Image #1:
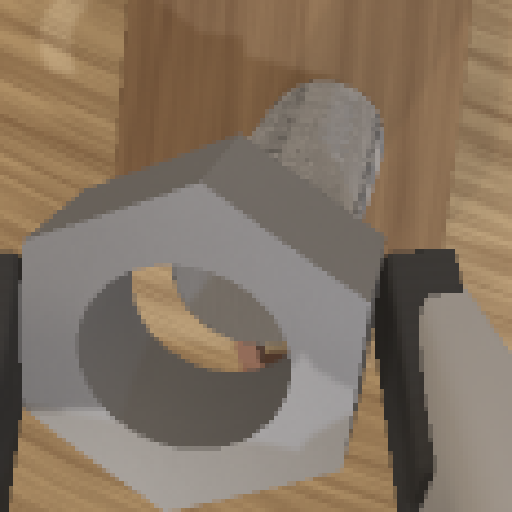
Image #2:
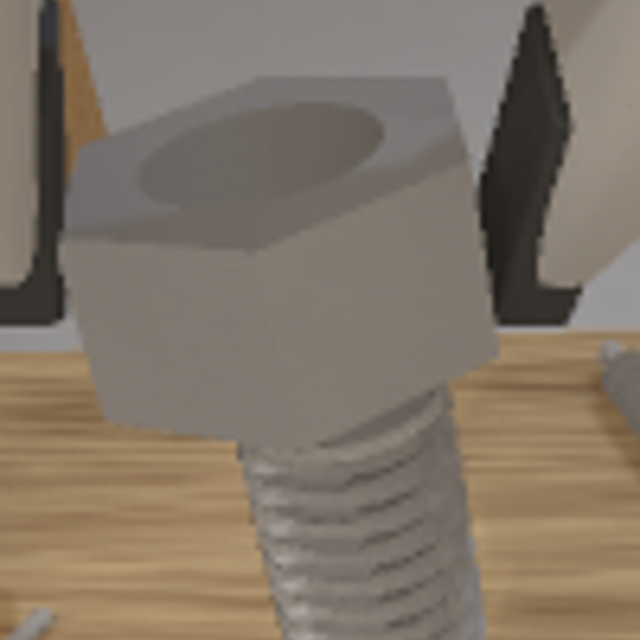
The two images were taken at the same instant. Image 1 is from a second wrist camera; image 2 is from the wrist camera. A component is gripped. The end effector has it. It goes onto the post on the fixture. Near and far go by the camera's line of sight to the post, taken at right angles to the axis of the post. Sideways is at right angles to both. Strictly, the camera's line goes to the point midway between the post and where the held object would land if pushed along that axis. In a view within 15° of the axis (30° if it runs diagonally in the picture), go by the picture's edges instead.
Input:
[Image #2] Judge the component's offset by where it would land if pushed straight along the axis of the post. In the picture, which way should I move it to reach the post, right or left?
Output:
right
